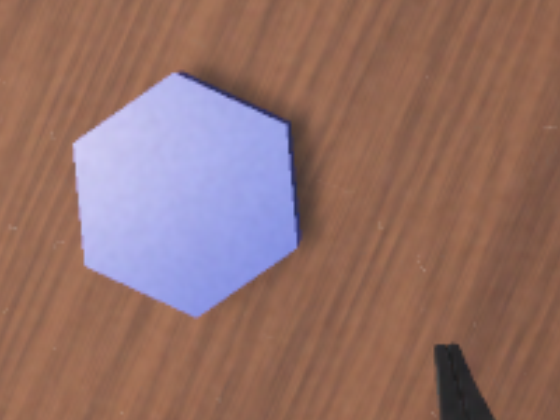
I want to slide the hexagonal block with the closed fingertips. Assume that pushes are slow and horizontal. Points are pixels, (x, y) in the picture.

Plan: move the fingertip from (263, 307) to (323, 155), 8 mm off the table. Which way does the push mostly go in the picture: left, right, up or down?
up

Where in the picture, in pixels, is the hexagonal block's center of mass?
(189, 192)

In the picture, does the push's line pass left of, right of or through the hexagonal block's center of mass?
Right of it

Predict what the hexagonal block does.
It slides, and turns counterclockwise by about 20° (seen from above).
